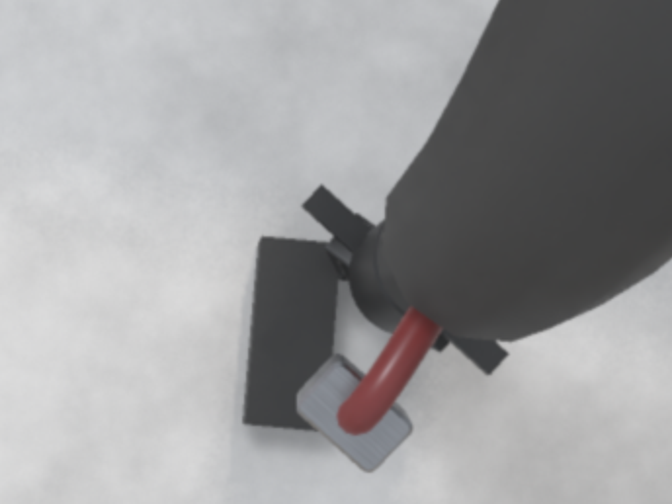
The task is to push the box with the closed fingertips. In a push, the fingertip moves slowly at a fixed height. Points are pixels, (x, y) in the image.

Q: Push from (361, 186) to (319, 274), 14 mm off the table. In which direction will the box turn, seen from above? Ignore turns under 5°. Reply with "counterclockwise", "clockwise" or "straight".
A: straight
